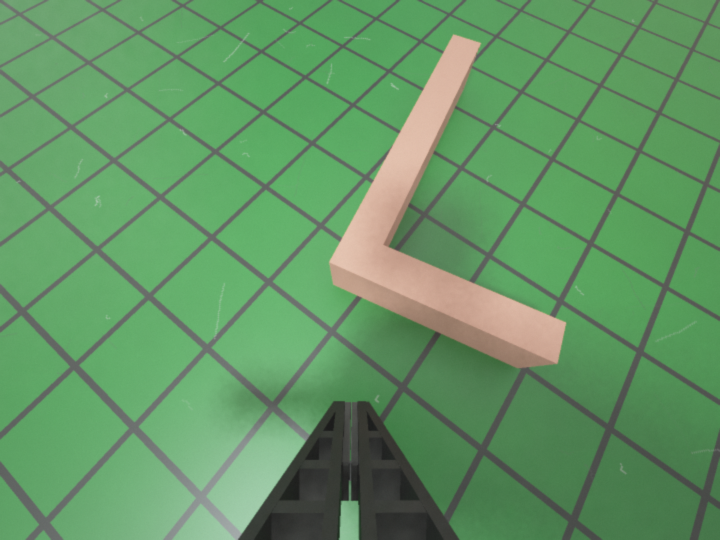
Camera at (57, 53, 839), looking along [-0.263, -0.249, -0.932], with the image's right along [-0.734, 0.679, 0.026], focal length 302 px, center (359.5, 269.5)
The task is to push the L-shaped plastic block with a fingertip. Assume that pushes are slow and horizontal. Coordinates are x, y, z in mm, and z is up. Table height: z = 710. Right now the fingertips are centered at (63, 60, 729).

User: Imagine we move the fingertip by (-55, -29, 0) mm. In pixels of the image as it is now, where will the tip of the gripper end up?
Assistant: (405, 251)

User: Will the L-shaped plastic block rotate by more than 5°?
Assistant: No

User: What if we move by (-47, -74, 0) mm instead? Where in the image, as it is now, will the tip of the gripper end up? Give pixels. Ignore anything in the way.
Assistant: (315, 193)

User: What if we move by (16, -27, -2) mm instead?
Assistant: (263, 385)

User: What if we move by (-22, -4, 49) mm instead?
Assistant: (422, 337)

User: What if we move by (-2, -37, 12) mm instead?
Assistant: (278, 321)
